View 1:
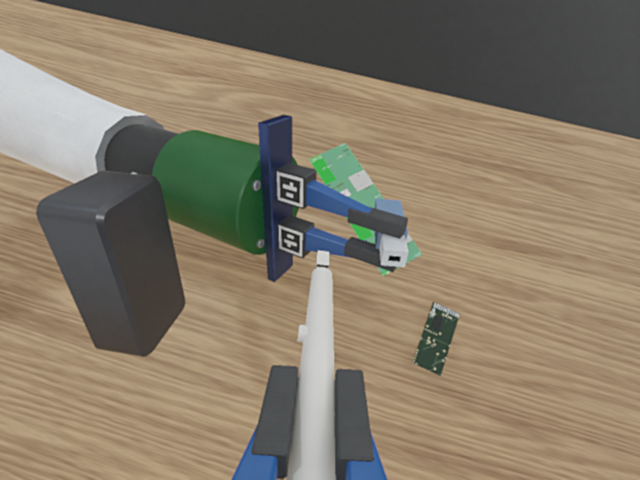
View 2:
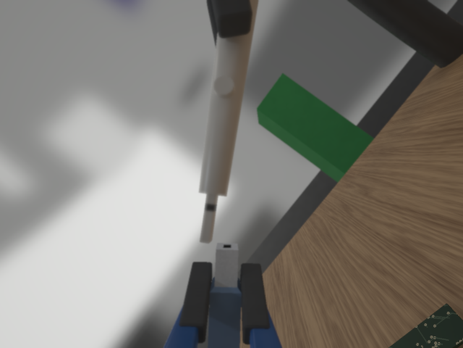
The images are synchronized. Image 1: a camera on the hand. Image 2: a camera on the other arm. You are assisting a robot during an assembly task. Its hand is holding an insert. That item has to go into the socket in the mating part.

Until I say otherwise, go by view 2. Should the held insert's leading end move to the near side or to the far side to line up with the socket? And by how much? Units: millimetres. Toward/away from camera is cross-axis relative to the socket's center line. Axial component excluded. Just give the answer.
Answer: Far side, 30 mm
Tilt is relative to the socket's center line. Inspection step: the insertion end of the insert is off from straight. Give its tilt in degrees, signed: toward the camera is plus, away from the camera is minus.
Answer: 2.8°
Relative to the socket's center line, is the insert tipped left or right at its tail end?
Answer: Right
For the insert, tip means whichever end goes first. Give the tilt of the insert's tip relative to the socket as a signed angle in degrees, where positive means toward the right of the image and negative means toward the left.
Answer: -5.8°
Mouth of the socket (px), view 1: (394, 258)
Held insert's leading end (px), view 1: (323, 253)
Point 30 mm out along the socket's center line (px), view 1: (402, 308)
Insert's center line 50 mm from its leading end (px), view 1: (317, 366)
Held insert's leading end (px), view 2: (205, 241)
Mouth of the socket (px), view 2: (227, 246)
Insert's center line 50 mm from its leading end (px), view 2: (231, 60)
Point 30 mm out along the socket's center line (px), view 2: (229, 168)
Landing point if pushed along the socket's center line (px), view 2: (204, 274)
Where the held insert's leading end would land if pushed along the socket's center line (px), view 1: (324, 242)
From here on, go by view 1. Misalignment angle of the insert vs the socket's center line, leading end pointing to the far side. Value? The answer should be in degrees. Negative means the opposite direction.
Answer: -6.0
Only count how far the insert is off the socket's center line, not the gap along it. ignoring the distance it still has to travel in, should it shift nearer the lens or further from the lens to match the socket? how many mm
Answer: further from the lens, 9 mm
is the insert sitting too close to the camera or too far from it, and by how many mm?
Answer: too close to the camera, 9 mm
